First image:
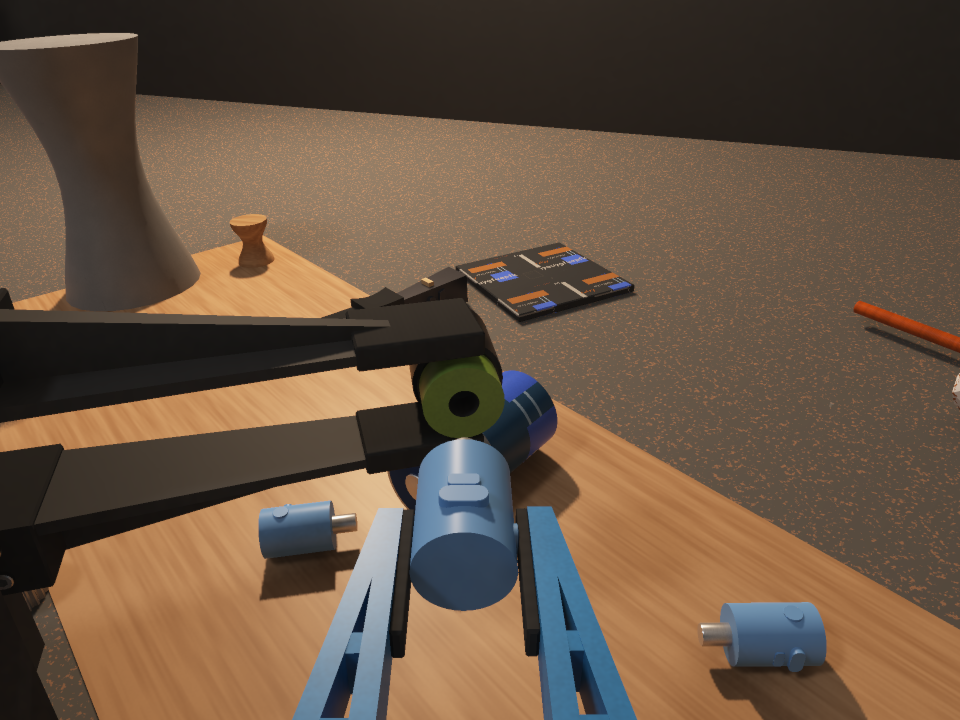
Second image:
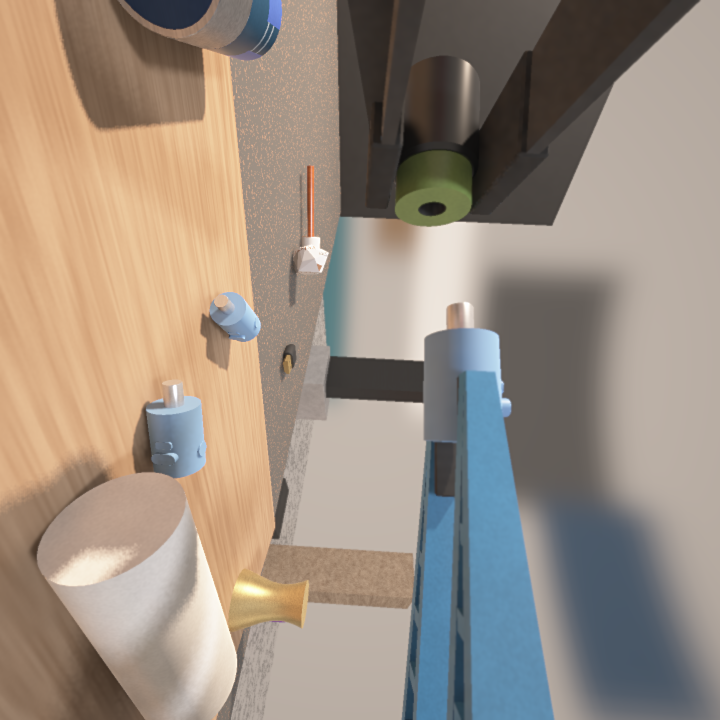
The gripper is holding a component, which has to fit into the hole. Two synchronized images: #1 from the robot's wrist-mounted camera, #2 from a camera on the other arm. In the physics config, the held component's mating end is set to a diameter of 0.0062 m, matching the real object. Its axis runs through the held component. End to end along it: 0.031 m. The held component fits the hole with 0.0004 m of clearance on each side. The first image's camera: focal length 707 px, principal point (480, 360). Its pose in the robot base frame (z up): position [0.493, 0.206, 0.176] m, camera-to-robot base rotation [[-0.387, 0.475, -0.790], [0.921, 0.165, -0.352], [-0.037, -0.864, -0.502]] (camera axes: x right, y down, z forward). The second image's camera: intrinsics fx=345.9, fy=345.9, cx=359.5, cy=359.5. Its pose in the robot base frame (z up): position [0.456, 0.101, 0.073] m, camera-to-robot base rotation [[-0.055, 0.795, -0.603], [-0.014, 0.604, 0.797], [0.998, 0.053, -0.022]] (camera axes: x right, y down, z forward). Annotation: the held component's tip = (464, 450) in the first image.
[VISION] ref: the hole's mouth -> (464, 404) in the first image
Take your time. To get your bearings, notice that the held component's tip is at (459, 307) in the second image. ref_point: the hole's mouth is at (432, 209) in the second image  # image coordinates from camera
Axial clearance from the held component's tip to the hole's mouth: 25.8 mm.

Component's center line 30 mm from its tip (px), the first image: (464, 567)
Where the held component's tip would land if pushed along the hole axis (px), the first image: (447, 380)
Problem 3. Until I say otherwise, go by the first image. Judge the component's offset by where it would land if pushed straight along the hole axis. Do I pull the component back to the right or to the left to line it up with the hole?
right
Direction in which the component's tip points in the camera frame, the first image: [-0.02, -0.49, 0.87]
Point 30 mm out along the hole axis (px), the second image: (428, 326)
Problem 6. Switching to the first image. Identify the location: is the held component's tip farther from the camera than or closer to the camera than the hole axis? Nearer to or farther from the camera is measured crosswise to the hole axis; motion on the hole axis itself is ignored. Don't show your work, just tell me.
Closer
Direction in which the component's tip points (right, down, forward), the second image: [0.05, -0.97, 0.23]
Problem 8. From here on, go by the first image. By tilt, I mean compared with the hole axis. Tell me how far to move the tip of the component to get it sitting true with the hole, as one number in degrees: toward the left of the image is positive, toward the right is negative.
8.4°
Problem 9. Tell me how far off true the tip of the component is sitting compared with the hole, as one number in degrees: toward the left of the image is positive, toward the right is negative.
-8.4°
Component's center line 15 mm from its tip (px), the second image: (460, 369)
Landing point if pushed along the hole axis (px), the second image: (462, 203)
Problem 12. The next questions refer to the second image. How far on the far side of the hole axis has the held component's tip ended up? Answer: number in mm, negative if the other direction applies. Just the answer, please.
-2
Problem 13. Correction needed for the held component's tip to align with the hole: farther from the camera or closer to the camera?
Farther
